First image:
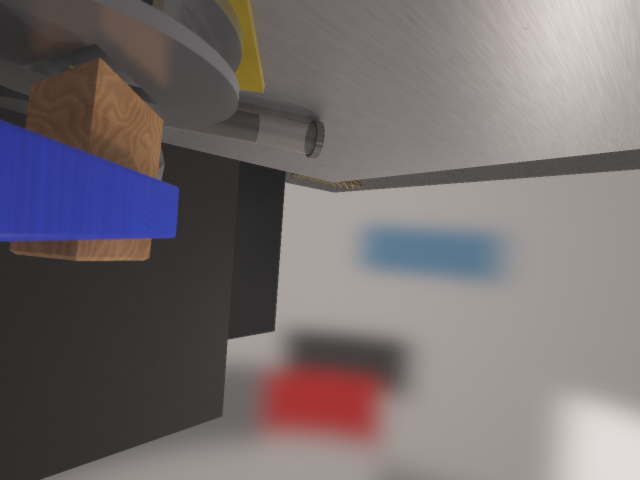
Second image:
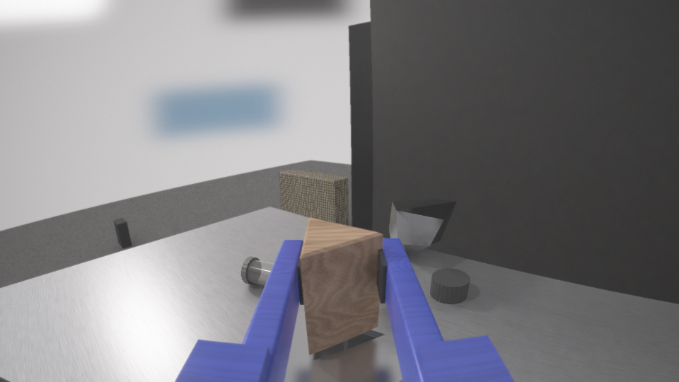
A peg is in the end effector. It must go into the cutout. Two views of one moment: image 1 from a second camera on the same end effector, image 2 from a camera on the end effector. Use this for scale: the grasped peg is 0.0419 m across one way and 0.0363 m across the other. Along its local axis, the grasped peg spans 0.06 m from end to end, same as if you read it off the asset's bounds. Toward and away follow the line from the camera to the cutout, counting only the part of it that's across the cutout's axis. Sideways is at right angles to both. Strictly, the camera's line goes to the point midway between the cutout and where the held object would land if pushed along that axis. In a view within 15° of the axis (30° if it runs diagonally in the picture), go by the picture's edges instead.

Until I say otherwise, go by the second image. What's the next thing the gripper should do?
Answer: Tilt the peg's tail end 5 deg farther from the camera, pivoting on its leading end. Turn it 3 deg clockwise, as seen from its tail end. Move the peg 3.2 mm right and 0.6 mm farther from the camera. Then push it straight in.
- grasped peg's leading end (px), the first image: (102, 88)
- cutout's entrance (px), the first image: (95, 76)
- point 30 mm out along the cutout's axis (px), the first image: (90, 160)
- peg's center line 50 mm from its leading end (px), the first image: (86, 229)
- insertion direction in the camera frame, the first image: [0.07, -1.00, -0.01]
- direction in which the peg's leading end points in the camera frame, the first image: [0.07, -1.00, 0.07]
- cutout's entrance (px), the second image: (339, 334)
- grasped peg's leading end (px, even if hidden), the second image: (334, 329)
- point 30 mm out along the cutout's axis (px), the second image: (339, 290)
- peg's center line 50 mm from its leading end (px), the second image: (331, 252)
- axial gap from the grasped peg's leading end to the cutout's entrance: 4.5 mm
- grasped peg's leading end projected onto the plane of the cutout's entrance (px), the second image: (334, 335)
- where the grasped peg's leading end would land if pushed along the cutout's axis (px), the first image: (103, 75)
